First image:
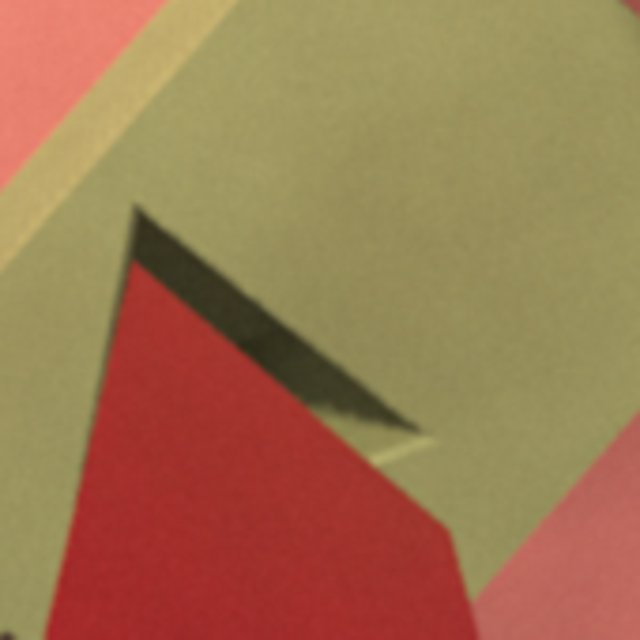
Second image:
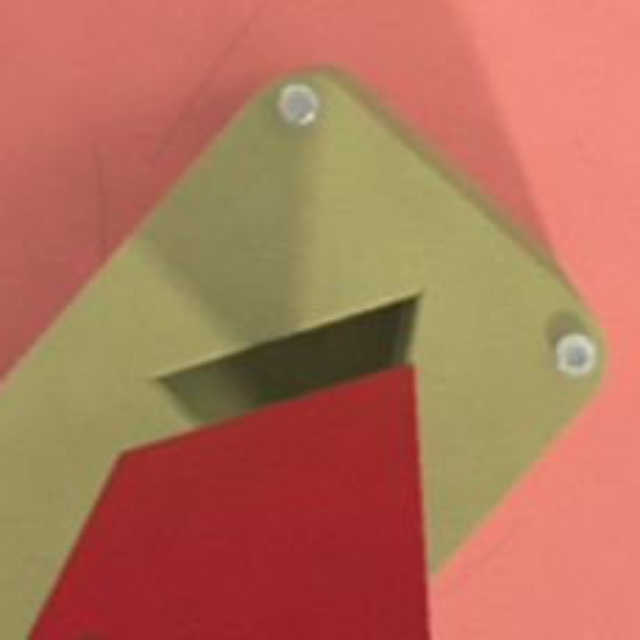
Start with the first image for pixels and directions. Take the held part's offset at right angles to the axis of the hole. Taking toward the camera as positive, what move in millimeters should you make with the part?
-2 mm

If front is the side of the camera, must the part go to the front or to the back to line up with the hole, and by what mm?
To the back, 2 mm.

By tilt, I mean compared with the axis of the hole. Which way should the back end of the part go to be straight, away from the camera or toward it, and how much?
Away from the camera, 6.7 degrees.
